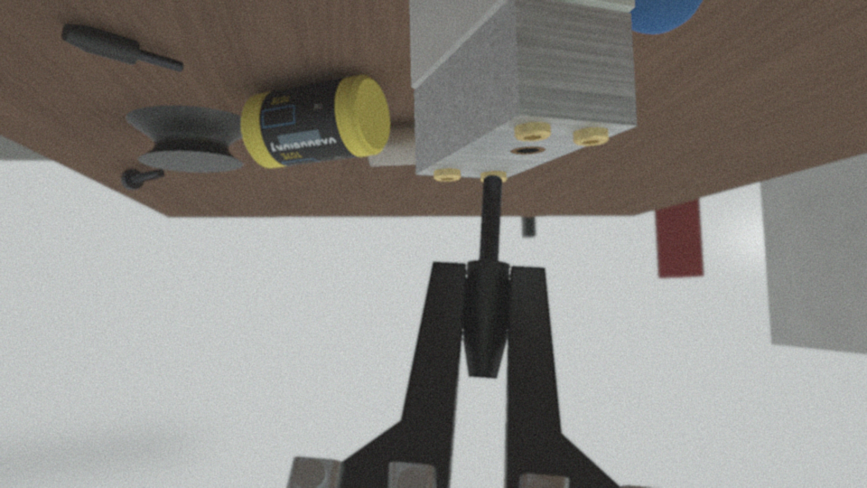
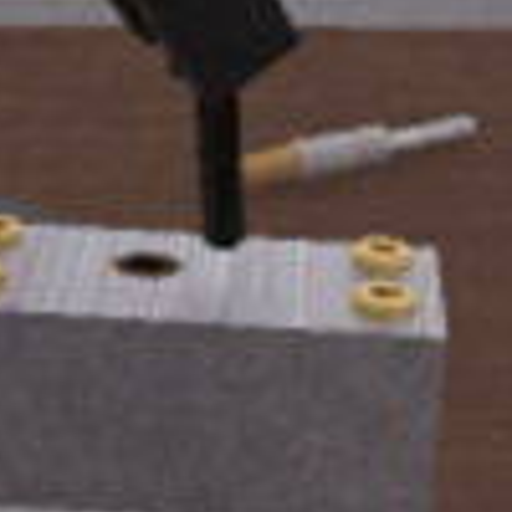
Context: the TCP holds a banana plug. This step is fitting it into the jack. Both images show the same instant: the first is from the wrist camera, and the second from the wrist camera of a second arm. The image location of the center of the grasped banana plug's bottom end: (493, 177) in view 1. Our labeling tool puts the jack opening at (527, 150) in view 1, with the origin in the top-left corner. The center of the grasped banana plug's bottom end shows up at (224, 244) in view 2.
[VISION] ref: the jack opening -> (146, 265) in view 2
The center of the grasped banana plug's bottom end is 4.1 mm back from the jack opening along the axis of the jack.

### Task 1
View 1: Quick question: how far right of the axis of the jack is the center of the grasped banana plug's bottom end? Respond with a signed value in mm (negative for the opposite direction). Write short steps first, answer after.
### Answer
Tip at (493, 177), jack at (527, 150)
Gap along the axis ≈ 4.1 mm
Pushed straight in, it lands at (492, 157)
Its miss has a component of 35.7 px left
Scale that way ≈ 5.03 px/mm
Offset = 35.7 / 5.03 = 7.1 mm
Answer: -7.1
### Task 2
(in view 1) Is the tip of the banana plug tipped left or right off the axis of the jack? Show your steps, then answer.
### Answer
Tip at (493, 177)
30 mm back along its center line: (485, 324)
If it were straight, that would be at (497, 325)
The difference has a component of 11.6 px left
At about 5.09 px/mm, that's 11.6 / 5.09 = 2.3 mm
Its rear end leans asin(2.3 / 30) = 4° that way, so its tip points right
Answer: right
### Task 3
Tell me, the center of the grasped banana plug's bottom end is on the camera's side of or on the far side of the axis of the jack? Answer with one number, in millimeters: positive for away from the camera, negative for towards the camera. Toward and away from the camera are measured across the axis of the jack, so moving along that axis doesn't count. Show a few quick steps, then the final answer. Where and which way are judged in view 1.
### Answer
View 1: tip at (493, 177), jack at (527, 150)
View 2: tip at (224, 244), jack at (146, 265)
Let g be the gap along the axis, d the offset away from view 1's camera, and s the offset to the right in view 1
s ≈ -7.1 mm
In view 1 it looks 4.9 mm out along the axis: 0.97 g + 0.22 d + 0.01 s = 4.9
In view 2 it looks 7.1 mm across the axis (right is positive): 0.91 d - 0.41 s = 7.1
Solving: g = 4.1 mm, d = 4.6 mm
Answer: 4.6
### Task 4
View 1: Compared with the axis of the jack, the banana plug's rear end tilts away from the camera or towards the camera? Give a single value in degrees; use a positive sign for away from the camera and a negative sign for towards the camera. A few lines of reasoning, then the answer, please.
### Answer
If it were straight, the banana plug would be seen about 79° from end-on
It's seen about 71° from end-on
Its rear end leans 79 - 71 = 8° towards the camera, so its tip points away from the camera
Answer: -8
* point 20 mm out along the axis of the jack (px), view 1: (531, 252)
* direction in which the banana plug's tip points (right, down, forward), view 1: [0.07, -0.97, 0.21]
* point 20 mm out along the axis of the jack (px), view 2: (153, 61)
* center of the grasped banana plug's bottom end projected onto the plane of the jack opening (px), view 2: (222, 285)
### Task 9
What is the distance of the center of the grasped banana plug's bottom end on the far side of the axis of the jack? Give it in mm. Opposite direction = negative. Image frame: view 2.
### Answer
-4.4
